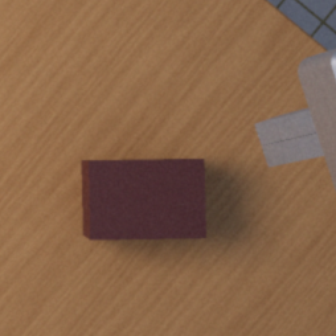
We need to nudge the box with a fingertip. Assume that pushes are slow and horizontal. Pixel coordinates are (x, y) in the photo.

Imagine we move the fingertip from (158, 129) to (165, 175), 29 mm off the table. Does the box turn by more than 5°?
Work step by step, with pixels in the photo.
In the photo, it goes mostly down.
The center of mass is at (141, 198).
The push's line passes right of the center of mass.
Pushing down, right of the center of mass, turns it clockwise.
Answer: Yes
